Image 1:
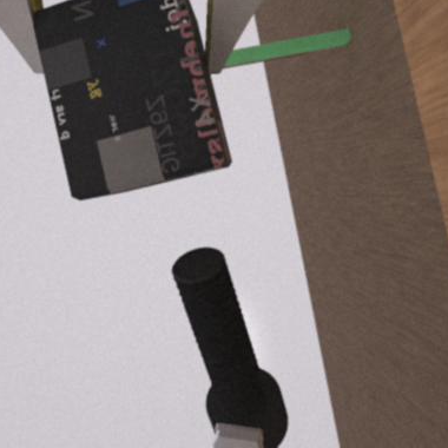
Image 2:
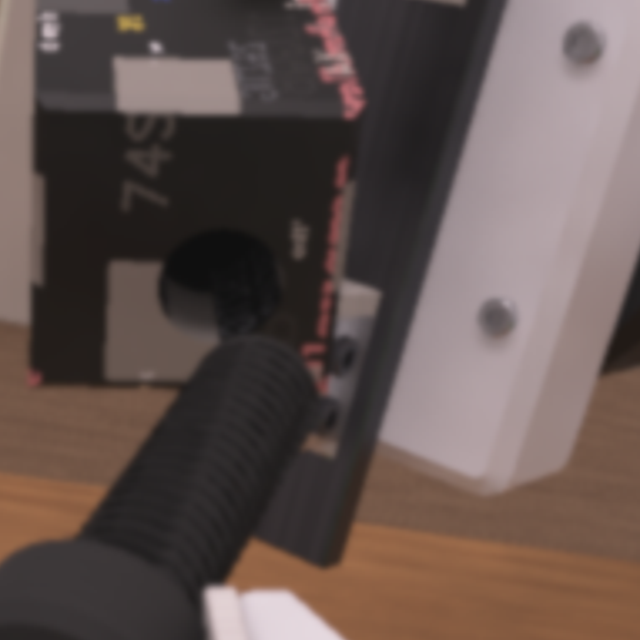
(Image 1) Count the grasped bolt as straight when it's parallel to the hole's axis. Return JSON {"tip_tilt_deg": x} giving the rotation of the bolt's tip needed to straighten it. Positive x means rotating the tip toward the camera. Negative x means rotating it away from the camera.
{"tip_tilt_deg": -22}
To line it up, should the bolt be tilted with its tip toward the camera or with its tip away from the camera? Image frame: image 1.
Tilt it 22° with its tip away from the camera.
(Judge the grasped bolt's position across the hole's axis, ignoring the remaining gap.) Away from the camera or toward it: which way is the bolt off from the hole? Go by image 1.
toward
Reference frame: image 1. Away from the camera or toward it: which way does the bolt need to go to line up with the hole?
away
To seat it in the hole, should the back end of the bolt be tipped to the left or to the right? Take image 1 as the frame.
left
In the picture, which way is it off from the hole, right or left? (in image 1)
right
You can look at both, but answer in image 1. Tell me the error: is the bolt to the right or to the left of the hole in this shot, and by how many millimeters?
To the right, 0.7 millimeters
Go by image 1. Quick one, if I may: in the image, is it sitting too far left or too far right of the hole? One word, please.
right
